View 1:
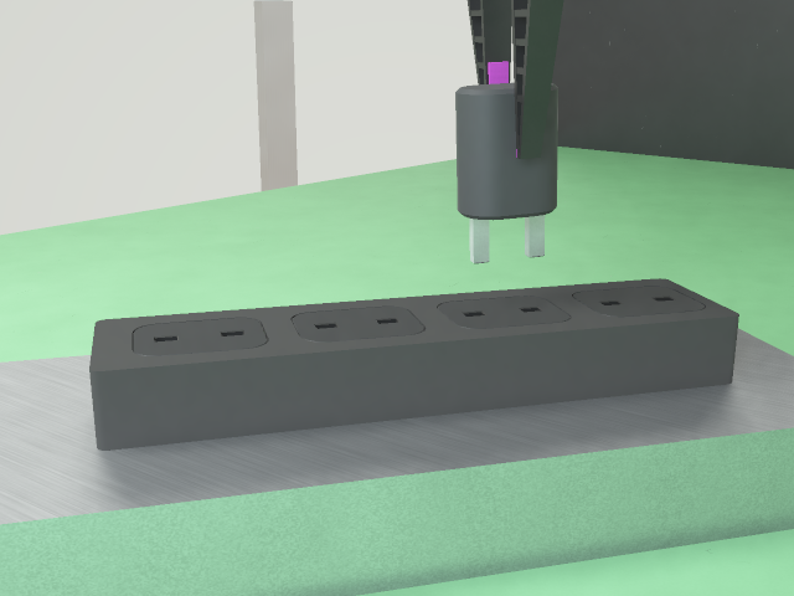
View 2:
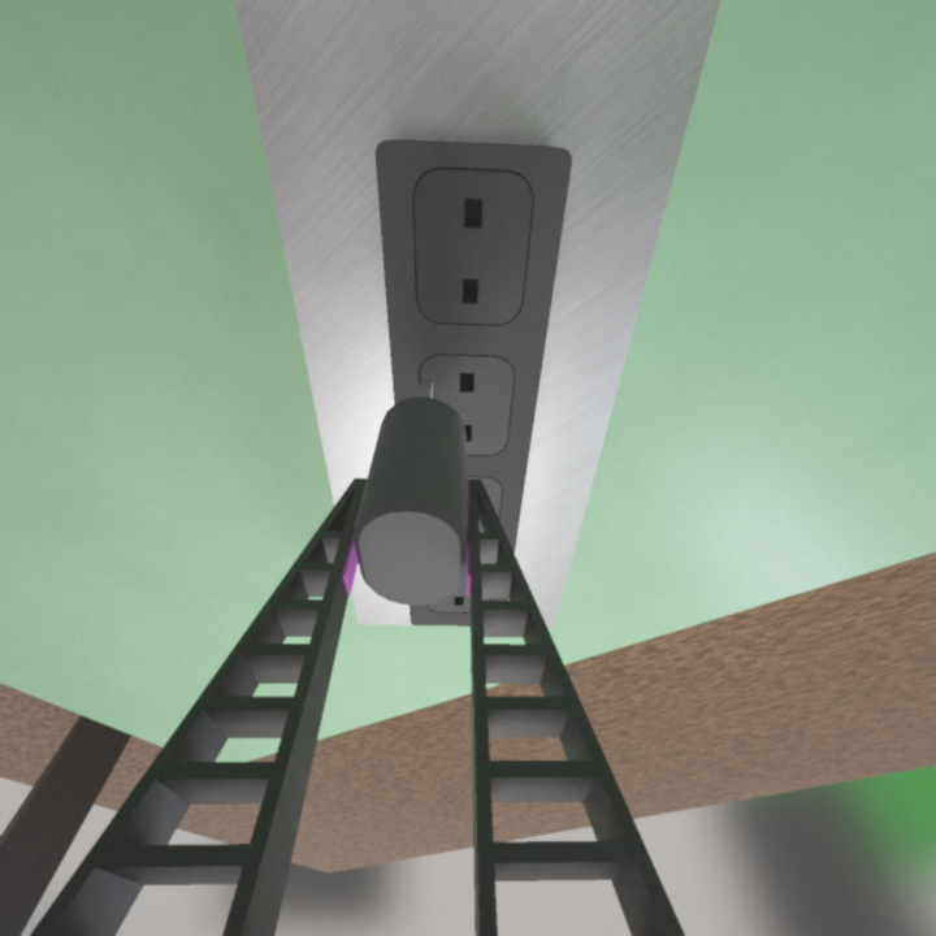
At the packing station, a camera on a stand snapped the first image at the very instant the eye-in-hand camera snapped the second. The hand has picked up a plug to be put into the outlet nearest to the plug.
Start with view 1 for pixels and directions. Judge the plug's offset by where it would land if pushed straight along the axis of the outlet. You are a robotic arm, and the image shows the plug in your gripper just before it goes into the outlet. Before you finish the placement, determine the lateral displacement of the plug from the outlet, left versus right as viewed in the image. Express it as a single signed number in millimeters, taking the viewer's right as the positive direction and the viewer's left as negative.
+1 mm
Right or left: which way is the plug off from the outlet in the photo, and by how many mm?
Right, 1 mm
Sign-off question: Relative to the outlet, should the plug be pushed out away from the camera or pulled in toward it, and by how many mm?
In toward the camera, 15 mm
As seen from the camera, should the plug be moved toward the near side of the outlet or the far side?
near
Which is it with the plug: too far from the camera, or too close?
Too far from the camera, 15 mm.
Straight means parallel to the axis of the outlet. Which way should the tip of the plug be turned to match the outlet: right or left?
Left
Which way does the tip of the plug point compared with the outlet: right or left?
Right
